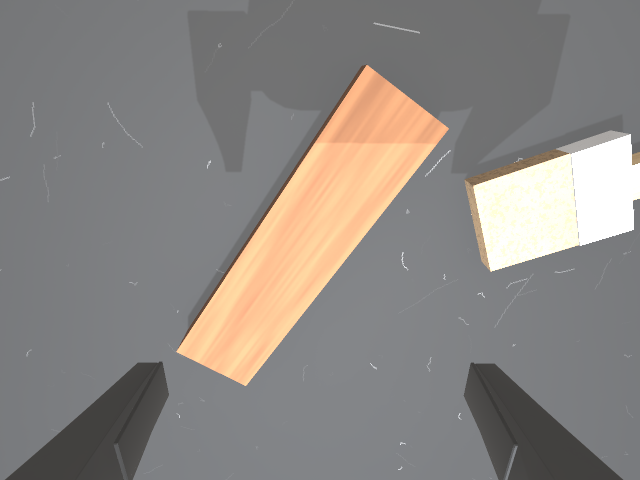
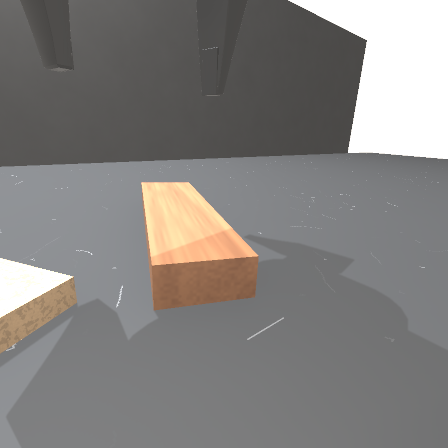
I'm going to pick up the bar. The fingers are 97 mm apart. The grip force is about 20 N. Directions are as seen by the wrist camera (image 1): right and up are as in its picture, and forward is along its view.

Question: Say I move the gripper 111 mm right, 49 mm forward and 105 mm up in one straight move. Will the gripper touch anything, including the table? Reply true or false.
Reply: true

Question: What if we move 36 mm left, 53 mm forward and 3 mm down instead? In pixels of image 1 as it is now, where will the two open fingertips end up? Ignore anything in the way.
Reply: (135, 341) and (345, 342)

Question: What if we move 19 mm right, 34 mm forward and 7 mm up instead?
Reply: (245, 330) and (480, 331)
